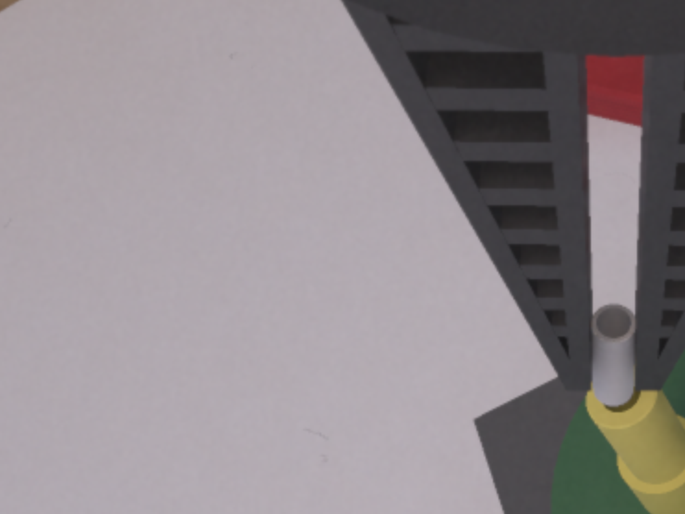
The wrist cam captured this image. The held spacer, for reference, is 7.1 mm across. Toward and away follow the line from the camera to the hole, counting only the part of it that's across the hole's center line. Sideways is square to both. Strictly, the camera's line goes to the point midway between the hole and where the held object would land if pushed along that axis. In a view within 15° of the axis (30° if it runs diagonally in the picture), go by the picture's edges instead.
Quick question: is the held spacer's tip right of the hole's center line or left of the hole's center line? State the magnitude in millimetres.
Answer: Left, 0.5 mm
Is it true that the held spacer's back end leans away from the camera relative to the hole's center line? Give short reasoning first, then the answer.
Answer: Tip at (613, 387)
20 mm back along its center line: (613, 331)
If it were straight, that would be at (574, 328)
The difference has a component of 19.7 px toward the camera
At about 5.01 px/mm, that's 19.7 / 5.01 = 3.9 mm
Its back end leans asin(3.9 / 20) = 11° that way, so its tip points away from the camera
Final answer: No
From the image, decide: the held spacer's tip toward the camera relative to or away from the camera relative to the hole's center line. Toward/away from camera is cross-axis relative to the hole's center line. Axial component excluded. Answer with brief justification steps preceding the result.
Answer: Tip at (613, 387), hole at (620, 394)
Gap along the axis ≈ 4.2 mm
Pushed straight in, it lands at (620, 398)
Its miss has a component of 3.7 px toward the camera
Scale that way ≈ 4.68 px/mm
Offset = 3.7 / 4.68 = 0.8 mm
Final answer: Toward
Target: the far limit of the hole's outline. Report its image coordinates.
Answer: (611, 380)
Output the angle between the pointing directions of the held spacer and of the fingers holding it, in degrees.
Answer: 0°
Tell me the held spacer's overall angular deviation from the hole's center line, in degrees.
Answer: 18°
